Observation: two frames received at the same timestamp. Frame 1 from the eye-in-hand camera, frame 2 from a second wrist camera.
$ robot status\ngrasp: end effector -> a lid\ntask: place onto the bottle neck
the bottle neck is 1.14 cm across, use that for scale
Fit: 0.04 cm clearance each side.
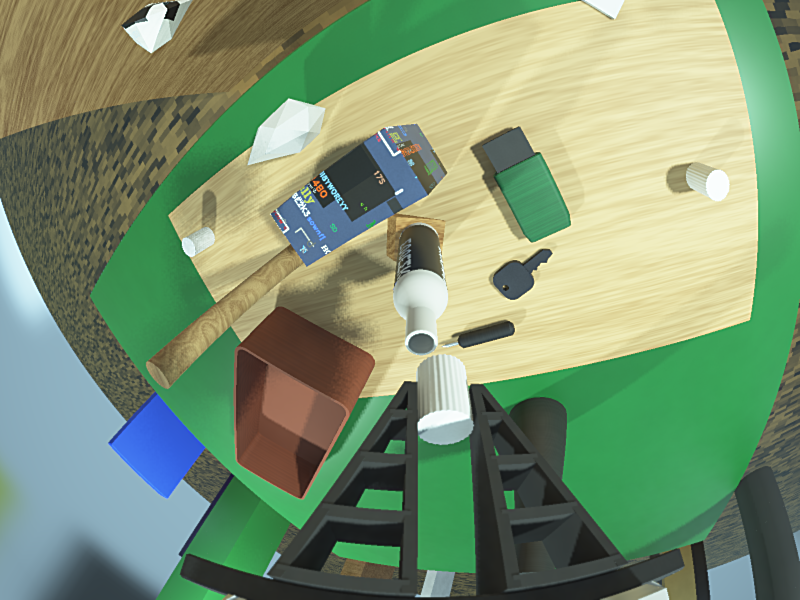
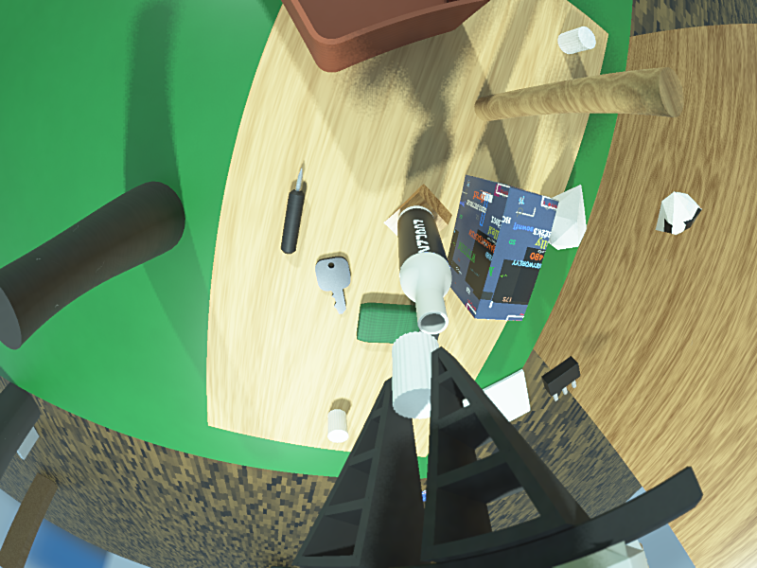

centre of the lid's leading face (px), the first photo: x=440, y=372
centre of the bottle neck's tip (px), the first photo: x=421, y=343
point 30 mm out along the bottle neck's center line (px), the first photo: x=422, y=410
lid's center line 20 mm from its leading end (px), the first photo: x=444, y=420
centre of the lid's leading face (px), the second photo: x=415, y=348
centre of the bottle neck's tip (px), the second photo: x=433, y=323
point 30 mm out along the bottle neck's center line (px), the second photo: x=442, y=388
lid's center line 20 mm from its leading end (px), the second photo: x=419, y=396
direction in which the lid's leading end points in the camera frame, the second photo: [0.02, -0.57, 0.82]
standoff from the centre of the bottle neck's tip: 10.9 mm
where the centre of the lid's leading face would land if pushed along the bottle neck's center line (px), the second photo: x=413, y=328
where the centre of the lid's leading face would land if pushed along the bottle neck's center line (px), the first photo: x=439, y=351
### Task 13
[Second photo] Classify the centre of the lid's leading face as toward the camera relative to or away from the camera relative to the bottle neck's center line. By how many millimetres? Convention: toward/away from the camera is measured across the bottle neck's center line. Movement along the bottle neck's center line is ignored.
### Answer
away, 1.2 mm
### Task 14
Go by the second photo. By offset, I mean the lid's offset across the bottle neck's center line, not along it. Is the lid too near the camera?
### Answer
No
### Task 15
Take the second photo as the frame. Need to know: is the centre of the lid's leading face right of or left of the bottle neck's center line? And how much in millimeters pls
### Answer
left, 7.3 mm
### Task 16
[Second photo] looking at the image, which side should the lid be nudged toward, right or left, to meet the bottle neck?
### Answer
right
